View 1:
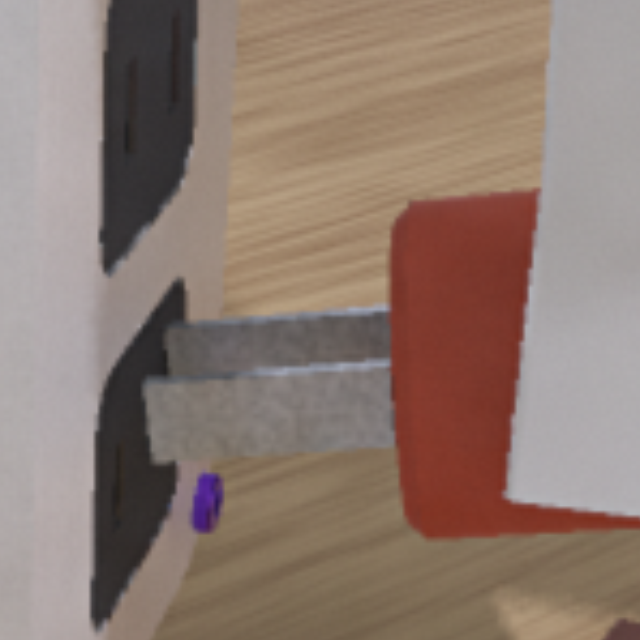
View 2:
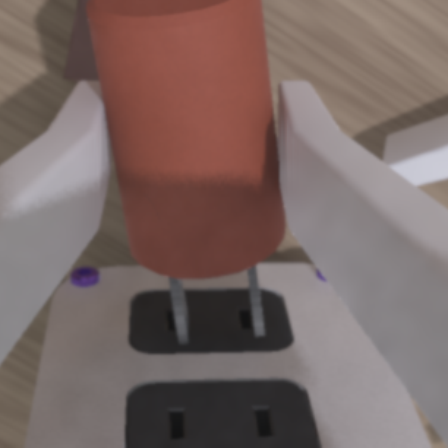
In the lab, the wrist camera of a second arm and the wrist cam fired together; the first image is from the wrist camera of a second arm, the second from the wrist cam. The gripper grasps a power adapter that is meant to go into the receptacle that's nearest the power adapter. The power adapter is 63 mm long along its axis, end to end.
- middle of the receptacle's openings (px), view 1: [140, 451]
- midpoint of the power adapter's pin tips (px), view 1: [155, 391]
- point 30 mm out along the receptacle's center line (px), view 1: [522, 500]
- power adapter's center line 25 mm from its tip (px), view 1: [485, 366]
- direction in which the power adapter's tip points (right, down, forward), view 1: [-0.96, 0.04, 0.29]
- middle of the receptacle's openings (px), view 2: [209, 318]
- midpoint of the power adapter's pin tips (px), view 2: [221, 329]
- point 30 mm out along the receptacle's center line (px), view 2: [209, 157]
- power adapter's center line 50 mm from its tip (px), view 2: [182, 63]
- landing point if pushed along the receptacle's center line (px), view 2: [221, 337]
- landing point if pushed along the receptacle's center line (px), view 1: [137, 389]
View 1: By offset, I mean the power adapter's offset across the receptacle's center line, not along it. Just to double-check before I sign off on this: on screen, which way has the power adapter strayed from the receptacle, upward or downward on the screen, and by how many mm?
Upward, 4.9 mm
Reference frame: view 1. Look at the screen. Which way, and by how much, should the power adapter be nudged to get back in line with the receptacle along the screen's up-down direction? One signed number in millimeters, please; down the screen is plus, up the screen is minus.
+4.9 mm
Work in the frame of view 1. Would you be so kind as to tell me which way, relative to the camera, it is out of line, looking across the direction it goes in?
Toward the camera
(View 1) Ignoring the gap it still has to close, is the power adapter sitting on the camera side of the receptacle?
Yes
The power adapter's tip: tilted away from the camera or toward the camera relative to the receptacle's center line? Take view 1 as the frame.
toward
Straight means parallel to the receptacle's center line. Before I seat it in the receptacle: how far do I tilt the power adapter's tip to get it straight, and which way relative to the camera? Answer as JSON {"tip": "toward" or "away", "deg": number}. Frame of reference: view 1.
{"tip": "away", "deg": 3}
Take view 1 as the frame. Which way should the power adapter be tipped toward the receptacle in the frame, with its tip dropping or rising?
rising
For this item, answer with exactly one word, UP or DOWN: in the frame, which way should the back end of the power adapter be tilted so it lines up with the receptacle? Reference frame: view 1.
DOWN
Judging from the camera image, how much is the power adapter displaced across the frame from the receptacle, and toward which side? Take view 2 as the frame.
2.1 mm toward the right
